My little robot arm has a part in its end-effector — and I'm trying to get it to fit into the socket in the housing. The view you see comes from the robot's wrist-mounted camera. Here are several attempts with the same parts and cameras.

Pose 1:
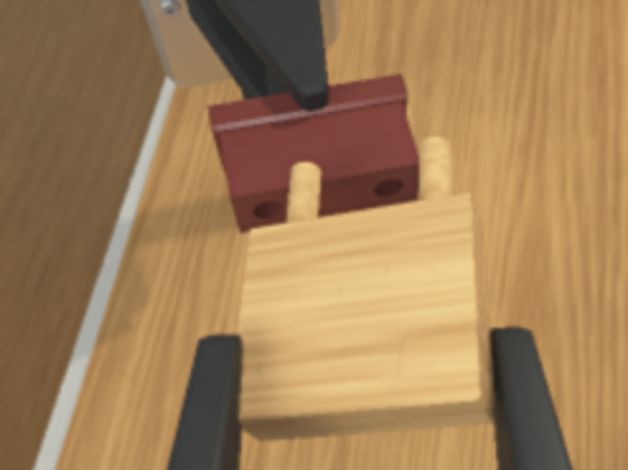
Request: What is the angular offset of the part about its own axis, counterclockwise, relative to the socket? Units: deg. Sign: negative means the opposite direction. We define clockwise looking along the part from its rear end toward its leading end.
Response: 19
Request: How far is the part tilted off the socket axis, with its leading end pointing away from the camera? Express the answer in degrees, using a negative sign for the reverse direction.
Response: 2
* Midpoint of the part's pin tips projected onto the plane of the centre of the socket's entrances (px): (364, 142)
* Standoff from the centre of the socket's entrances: 3.6 mm

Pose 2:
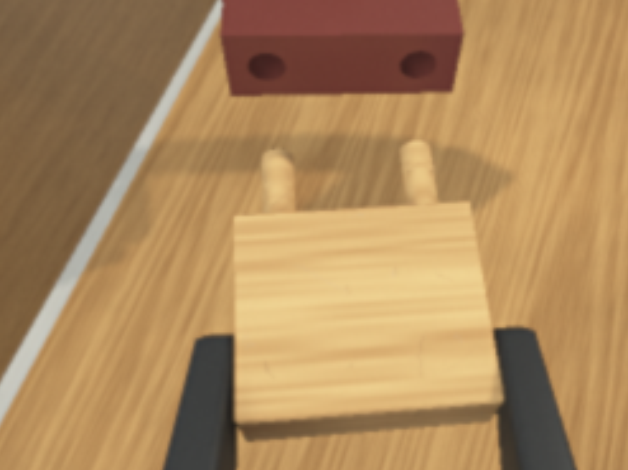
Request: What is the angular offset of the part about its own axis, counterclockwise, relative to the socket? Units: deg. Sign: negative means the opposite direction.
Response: 1
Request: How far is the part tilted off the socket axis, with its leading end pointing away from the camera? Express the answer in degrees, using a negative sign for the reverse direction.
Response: -3
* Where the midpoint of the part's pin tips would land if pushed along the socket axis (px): (345, 134)
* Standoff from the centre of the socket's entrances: 4.2 mm

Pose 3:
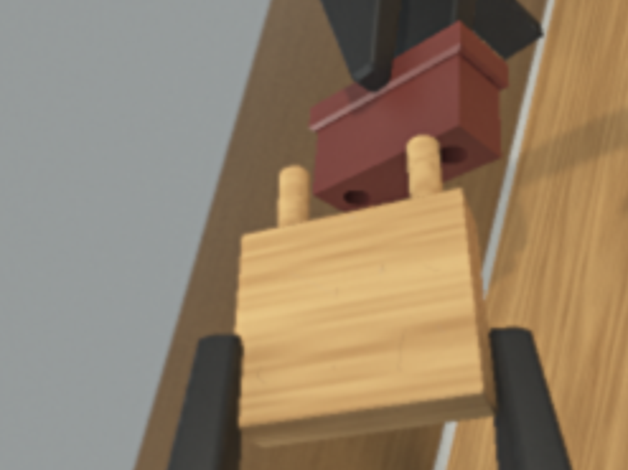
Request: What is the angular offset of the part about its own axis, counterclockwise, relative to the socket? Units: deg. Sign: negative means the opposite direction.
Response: -24
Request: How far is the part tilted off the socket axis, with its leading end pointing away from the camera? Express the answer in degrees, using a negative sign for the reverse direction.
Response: 5
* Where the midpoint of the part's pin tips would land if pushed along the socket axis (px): (358, 143)
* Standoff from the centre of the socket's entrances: 3.5 mm

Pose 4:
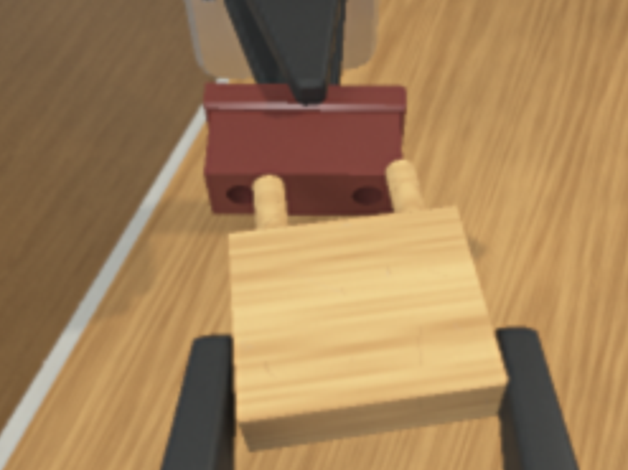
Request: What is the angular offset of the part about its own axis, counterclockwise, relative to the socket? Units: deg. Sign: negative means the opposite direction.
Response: 3
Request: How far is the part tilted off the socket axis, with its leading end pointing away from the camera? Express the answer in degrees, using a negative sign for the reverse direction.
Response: 5
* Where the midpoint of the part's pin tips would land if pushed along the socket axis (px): (334, 168)
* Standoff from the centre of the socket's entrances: 2.0 mm

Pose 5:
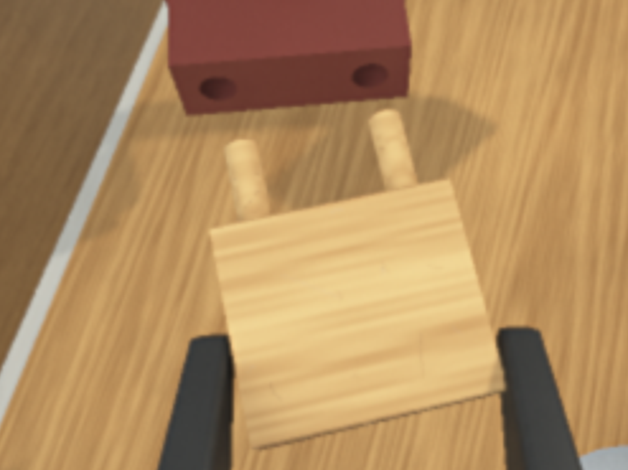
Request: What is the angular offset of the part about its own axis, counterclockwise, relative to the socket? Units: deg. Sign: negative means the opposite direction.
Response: 0
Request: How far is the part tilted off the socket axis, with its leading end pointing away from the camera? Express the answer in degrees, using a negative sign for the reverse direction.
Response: -10
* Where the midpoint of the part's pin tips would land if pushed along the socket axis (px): (310, 107)
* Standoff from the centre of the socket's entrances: 4.7 mm
